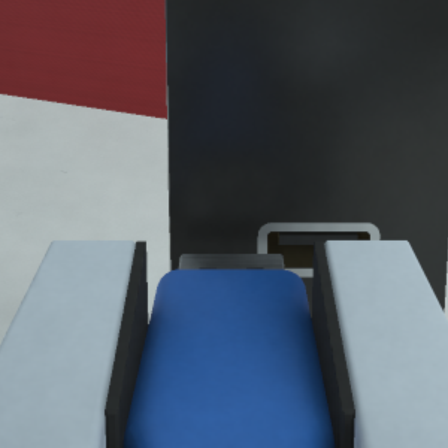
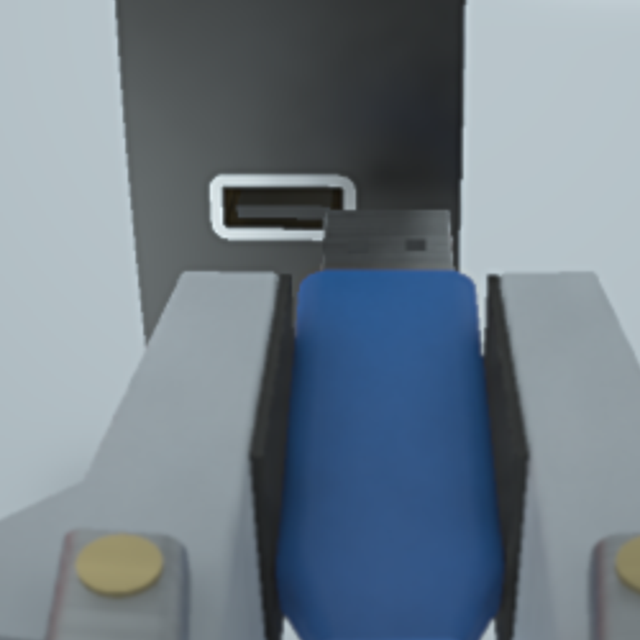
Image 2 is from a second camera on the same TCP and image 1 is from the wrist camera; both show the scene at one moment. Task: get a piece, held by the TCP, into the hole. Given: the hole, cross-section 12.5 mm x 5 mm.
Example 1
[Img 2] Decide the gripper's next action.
Tilt the piece's back end 10.6° closer to the camera, pivoting on its tip. Move the piece 11 mm left and 1 mm farther from the camera. Then slide it straight in.
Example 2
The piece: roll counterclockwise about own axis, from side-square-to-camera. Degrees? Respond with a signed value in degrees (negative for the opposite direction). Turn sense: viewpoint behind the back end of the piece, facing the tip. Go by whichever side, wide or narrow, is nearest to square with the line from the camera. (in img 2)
-0.4
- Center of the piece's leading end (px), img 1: [231, 272]
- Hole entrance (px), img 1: [318, 249]
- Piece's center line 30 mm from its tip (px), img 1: [230, 395]
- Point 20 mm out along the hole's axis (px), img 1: [335, 349]
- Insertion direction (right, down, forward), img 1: [0.00, -0.25, 0.97]
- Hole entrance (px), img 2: [282, 207]
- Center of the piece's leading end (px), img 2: [387, 227]
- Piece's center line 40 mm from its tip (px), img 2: [390, 562]
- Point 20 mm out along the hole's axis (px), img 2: [263, 308]
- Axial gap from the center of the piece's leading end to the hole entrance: 5 mm
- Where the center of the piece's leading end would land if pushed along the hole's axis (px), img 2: [387, 206]
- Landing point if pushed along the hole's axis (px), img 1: [231, 251]
